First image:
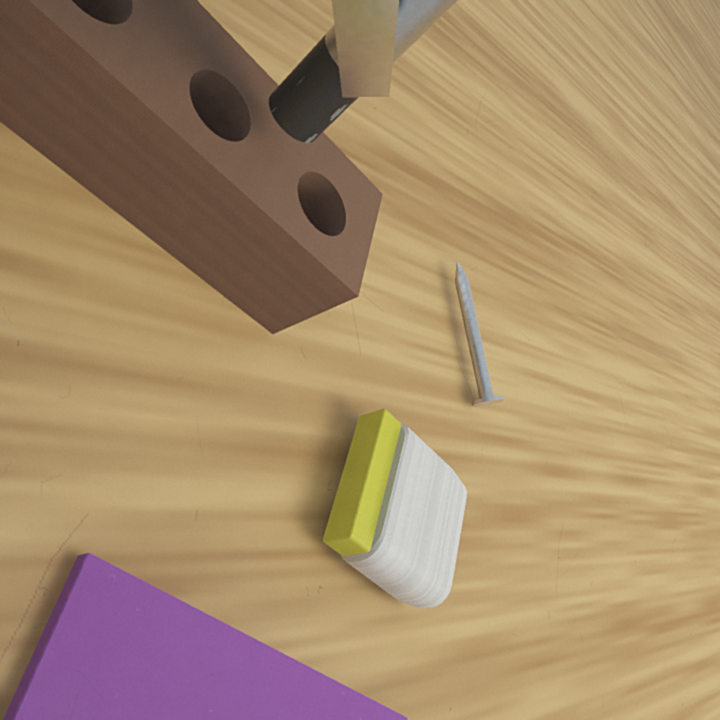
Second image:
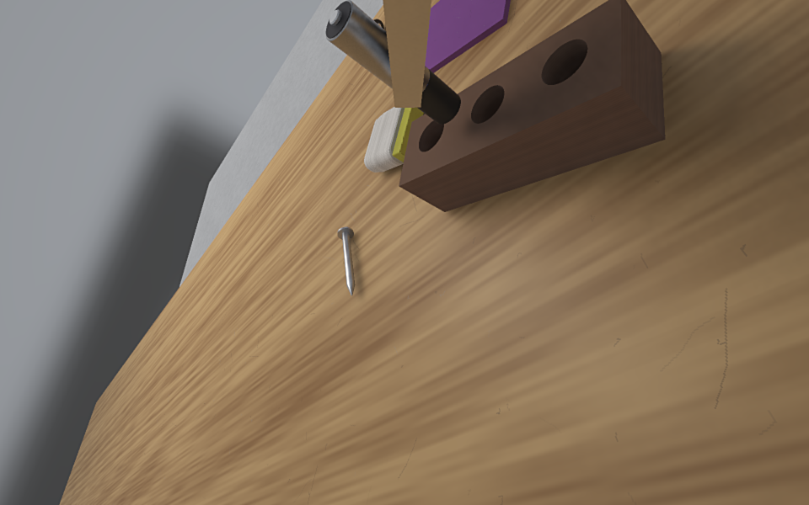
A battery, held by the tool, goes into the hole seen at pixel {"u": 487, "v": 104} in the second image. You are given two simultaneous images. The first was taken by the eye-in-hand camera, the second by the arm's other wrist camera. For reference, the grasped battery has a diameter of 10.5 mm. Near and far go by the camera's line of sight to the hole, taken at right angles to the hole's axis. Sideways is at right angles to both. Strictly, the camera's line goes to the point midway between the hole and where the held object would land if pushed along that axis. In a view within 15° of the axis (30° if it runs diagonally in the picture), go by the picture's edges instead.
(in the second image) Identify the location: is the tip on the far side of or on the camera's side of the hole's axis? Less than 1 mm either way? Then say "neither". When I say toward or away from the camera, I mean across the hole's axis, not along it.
far side
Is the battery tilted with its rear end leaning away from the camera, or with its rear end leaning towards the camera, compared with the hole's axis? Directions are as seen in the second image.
towards
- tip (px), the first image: (292, 118)
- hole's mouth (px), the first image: (221, 105)
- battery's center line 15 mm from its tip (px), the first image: (349, 59)
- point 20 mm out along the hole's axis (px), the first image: (303, 42)
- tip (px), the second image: (448, 109)
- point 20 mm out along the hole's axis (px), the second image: (441, 66)
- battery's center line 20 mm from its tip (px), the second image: (405, 74)
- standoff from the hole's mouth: 7.3 mm
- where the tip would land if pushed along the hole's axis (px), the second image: (463, 121)
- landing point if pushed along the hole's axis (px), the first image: (263, 138)
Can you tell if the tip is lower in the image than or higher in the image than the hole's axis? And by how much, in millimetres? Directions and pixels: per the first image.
8.4 mm lower
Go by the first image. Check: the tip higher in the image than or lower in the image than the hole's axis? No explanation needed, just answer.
lower
